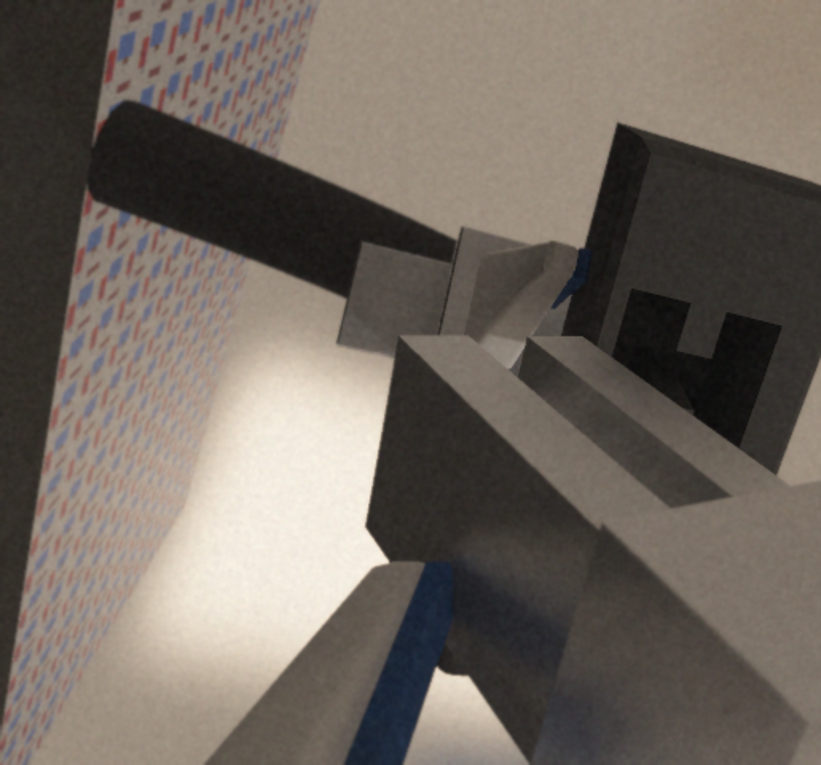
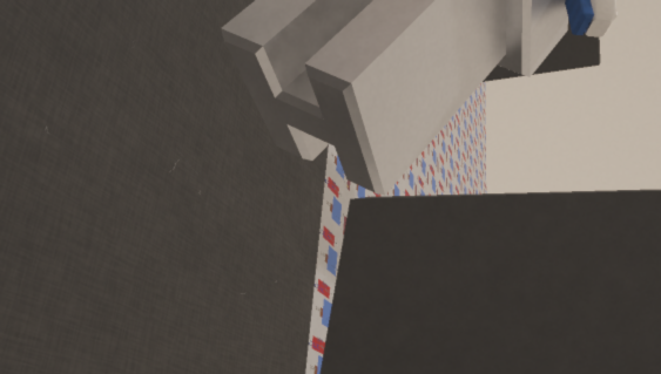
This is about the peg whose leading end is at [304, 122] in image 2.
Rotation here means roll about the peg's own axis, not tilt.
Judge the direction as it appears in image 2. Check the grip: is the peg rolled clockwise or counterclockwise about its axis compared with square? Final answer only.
counterclockwise
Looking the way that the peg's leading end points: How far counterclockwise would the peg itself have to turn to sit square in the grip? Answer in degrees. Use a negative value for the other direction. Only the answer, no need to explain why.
+22
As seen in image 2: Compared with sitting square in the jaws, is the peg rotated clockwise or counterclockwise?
counterclockwise
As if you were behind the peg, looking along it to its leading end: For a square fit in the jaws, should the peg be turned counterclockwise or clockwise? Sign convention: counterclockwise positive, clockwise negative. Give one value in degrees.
+22
